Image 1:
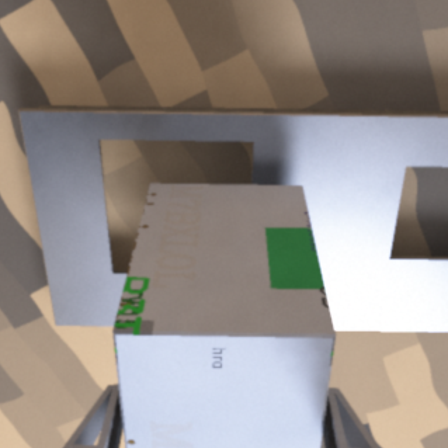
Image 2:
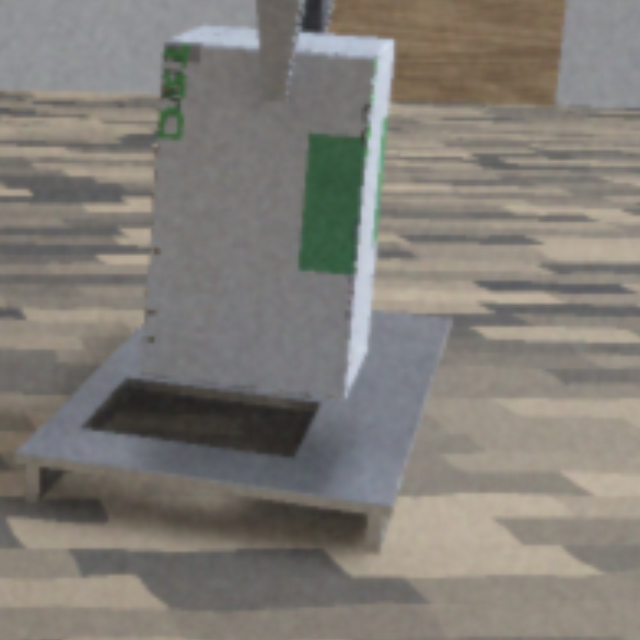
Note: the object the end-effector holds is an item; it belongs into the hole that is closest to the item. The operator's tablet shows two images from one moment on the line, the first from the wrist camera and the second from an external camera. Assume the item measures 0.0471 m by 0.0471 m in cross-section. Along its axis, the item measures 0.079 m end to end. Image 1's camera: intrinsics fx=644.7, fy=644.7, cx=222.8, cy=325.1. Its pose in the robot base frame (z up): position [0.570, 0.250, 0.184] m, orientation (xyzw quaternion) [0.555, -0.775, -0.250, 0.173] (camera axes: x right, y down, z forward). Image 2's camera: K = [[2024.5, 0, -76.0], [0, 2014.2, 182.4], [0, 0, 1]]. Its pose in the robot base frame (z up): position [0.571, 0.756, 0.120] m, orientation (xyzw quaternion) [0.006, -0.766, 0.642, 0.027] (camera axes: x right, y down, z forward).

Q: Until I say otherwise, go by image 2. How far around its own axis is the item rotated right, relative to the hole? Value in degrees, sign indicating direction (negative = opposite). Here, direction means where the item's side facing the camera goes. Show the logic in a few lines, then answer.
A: Across its tip, its midline runs from (163, 352) to (353, 376)
Matched to the hole, that would run from (163, 352) to (353, 376)
So it's rolled about 0°
Answer: 0
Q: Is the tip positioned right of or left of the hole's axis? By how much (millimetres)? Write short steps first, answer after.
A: Tip at (257, 364), hole at (204, 415)
Gap along the axis ≈ 9.8 mm
Pushed straight in, it lands at (254, 403)
Its miss has a component of 48.4 px right
Scale that way ≈ 4.24 px/mm
Offset = 48.4 / 4.24 = 11.4 mm
Answer: Right, 11.4 mm
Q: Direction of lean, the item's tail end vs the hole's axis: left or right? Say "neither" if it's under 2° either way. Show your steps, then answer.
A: Tip at (257, 364)
50 mm back along its center line: (273, 161)
If it were straight, that would be at (273, 161)
The difference has a component of 0.0 px right
At about 4.28 px/mm, that's 0.0 / 4.28 = 0.0 mm
Its tail end leans asin(0.0 / 50) = 0° that way
Answer: neither
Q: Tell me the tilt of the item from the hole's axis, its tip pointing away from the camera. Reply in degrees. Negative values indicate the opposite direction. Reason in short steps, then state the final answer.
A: If it were straight, the item would be seen about 76° from end-on
It's seen about 76° from end-on
Its tail end leans 76 - 76 = 0°
Answer: 0
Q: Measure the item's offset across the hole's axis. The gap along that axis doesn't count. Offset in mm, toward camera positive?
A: -14.4 mm
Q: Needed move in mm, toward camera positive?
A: 14.4 mm
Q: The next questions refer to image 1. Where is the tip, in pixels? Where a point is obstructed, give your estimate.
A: (225, 250)
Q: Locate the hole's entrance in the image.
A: (178, 211)
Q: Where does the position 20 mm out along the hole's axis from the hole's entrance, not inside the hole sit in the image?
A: (174, 239)
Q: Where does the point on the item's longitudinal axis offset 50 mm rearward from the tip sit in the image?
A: (224, 341)
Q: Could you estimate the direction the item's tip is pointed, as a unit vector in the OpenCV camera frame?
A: [0.01, -0.58, 0.82]
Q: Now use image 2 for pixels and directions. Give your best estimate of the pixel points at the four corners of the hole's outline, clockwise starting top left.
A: (126, 377), (321, 402), (293, 458), (79, 428)
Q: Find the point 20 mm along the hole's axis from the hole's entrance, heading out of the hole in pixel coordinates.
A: (210, 333)
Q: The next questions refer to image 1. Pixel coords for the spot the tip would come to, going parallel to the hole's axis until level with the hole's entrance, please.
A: (225, 237)
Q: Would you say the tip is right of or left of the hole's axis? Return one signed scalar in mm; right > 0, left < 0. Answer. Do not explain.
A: 16.6
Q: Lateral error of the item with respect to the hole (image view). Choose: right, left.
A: Right
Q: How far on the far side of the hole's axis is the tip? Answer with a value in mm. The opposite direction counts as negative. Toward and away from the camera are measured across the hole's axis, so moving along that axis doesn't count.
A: 7.9
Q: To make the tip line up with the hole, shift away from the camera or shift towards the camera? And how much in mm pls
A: Towards, 7.9 mm
